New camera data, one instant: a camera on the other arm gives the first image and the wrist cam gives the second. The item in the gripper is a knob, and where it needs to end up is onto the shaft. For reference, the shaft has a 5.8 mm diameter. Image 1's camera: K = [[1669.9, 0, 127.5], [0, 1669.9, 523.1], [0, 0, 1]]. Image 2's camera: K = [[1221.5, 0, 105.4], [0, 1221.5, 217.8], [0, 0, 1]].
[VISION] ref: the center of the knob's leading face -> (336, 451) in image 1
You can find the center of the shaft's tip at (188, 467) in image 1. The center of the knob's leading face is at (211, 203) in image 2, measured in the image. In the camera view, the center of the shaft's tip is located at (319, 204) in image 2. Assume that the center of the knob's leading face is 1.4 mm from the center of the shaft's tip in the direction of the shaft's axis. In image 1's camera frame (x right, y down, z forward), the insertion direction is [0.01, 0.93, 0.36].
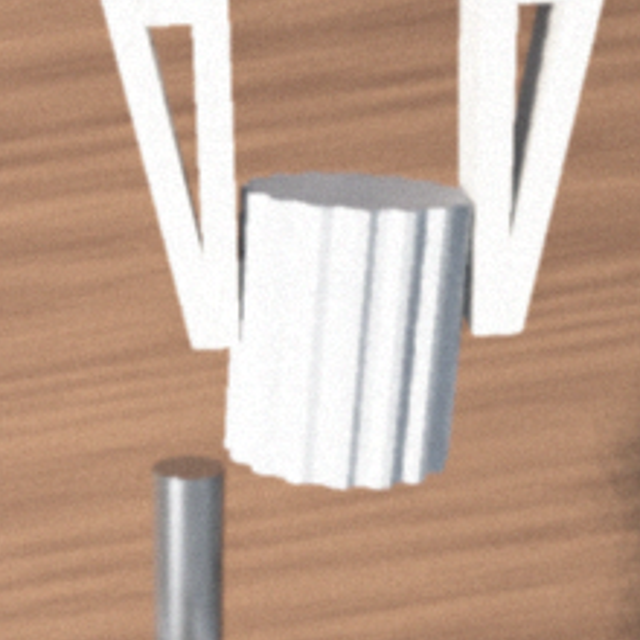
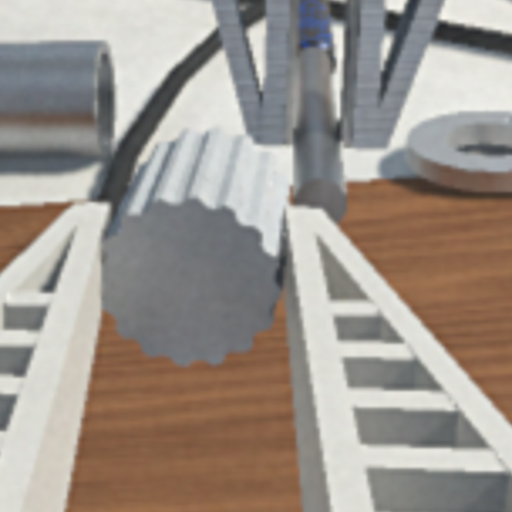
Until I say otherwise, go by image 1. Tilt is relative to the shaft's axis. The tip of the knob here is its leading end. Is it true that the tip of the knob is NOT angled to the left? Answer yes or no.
no

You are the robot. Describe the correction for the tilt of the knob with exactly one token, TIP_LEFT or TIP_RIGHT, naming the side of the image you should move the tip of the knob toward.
TIP_RIGHT
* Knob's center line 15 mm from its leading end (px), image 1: (351, 261)
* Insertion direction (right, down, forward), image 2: [0.14, -0.37, 0.92]
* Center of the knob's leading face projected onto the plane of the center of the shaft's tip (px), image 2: (211, 198)
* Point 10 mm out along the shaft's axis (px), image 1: (188, 344)
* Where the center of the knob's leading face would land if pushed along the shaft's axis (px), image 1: (335, 468)
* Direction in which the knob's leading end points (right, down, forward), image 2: [0.18, -0.38, 0.91]
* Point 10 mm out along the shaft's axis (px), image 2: (322, 241)
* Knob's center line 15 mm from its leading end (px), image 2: (194, 260)

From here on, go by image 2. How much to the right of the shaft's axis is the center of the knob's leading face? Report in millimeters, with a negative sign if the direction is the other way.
-11.5

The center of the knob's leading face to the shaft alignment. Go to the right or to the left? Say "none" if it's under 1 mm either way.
Right
